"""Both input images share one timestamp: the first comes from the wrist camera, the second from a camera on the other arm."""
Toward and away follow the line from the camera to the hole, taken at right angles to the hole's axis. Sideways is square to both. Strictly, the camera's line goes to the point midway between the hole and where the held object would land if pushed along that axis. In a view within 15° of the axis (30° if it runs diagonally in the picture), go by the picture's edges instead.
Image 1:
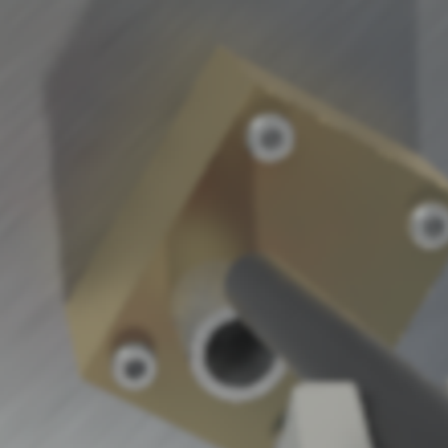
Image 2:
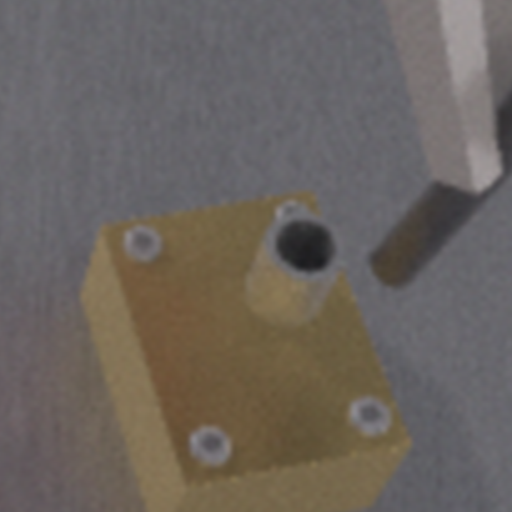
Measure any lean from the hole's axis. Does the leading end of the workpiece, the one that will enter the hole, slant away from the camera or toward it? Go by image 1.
away
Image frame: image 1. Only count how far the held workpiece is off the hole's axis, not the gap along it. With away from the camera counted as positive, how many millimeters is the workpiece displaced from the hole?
-12.4 mm
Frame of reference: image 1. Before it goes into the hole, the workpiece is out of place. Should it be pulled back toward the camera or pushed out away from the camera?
Pushed out
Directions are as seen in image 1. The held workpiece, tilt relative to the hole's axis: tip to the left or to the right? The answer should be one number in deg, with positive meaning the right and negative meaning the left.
-6
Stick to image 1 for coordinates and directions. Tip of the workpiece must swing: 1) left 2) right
2
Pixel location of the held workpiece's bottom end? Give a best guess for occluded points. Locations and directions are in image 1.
[256, 286]
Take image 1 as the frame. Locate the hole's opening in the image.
[240, 353]
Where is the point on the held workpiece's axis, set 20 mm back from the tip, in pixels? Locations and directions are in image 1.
[312, 336]
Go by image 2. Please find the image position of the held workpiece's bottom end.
[395, 263]
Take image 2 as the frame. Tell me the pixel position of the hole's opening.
[305, 245]
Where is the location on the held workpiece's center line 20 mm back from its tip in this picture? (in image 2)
[441, 211]
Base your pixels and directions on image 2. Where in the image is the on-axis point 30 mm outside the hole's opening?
[353, 143]
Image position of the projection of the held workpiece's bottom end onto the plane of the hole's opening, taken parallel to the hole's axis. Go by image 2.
[374, 300]
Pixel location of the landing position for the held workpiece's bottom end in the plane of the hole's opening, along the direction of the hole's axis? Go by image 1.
[235, 250]
